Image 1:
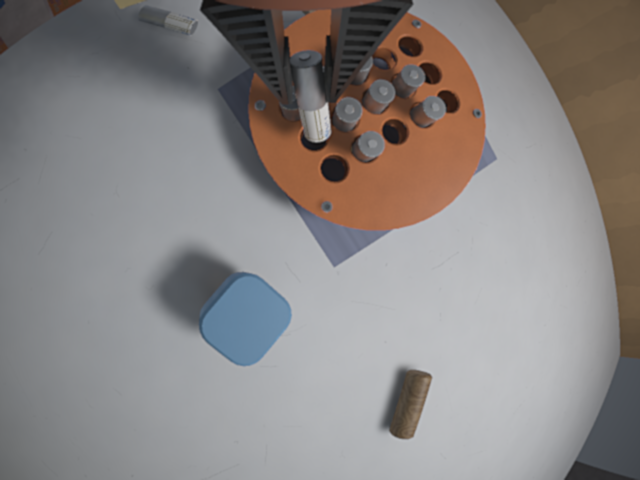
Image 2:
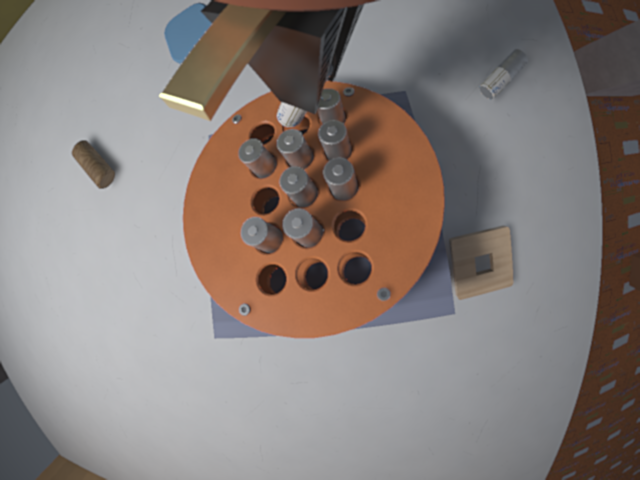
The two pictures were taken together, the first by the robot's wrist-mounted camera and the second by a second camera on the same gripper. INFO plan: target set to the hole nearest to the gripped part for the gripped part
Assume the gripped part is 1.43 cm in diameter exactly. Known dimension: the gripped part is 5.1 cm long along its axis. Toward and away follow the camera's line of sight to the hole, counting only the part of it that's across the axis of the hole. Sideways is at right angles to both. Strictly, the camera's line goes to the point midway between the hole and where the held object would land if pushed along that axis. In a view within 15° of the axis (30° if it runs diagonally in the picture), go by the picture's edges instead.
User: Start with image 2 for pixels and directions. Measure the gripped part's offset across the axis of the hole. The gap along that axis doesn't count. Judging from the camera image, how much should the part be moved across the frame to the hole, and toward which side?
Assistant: 1.2 mm toward the right
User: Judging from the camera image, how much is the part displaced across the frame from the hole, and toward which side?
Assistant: 1.2 mm toward the left
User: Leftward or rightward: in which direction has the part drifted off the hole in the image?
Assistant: Leftward
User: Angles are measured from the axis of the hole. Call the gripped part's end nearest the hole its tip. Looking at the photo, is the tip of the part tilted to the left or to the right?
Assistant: To the left.
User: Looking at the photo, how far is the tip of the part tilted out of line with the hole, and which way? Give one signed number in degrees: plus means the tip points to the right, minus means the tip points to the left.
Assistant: -24°
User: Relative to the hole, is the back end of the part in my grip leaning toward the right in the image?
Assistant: Yes
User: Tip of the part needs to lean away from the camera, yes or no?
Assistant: No
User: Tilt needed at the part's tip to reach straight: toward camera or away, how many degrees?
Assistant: Toward, 20°
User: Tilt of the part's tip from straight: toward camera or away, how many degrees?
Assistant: Away, 20°
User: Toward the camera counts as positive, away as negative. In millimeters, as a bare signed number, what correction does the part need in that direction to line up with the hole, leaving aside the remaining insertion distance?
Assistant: -1.4
